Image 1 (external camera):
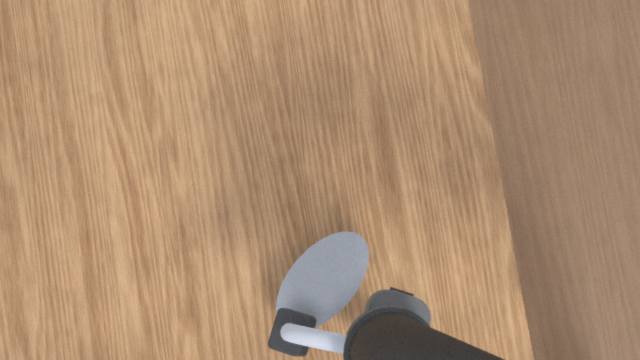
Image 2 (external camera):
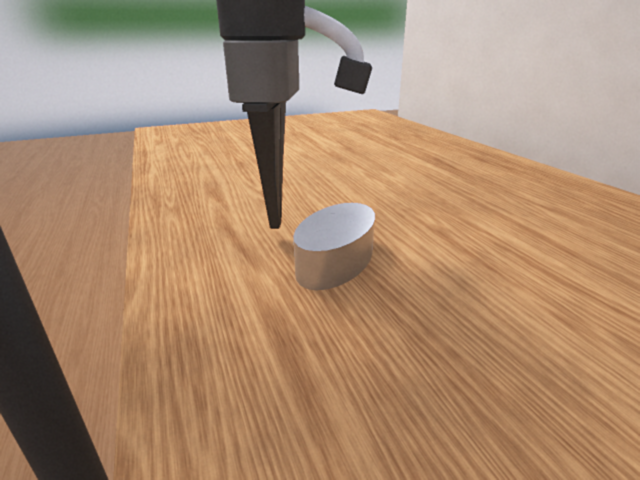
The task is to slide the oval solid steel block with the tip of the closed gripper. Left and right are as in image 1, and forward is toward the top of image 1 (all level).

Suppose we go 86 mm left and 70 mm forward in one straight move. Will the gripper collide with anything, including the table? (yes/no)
yes
